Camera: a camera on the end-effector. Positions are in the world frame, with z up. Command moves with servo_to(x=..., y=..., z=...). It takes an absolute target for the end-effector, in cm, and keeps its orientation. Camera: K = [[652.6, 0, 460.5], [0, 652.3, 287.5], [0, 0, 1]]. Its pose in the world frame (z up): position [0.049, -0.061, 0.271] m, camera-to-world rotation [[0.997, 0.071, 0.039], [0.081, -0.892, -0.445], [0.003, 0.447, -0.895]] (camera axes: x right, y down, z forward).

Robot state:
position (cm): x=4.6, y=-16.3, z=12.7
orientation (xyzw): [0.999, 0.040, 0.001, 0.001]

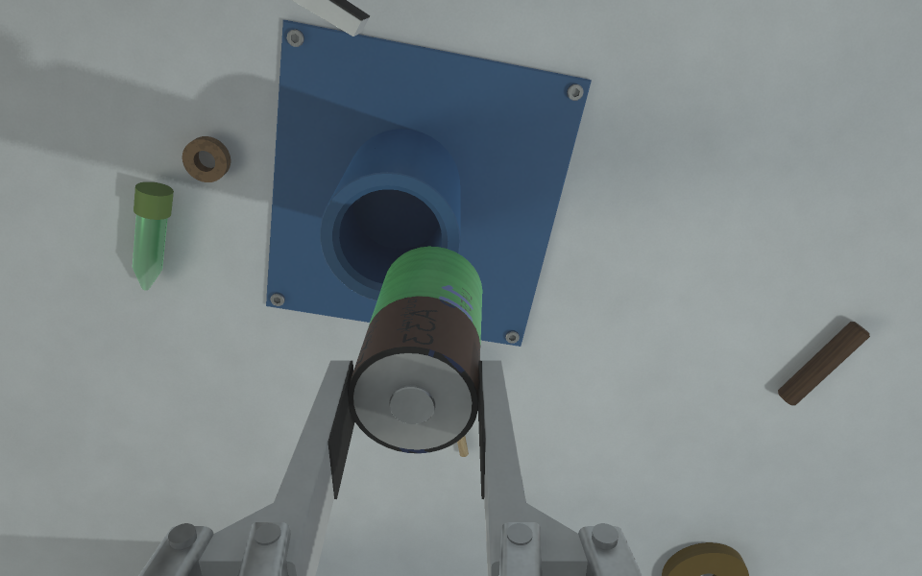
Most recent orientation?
[0.999, 0.040, 0.001, 0.001]

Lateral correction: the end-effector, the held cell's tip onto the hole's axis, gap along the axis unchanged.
servo_to(x=3.0, y=-15.1, z=12.7)
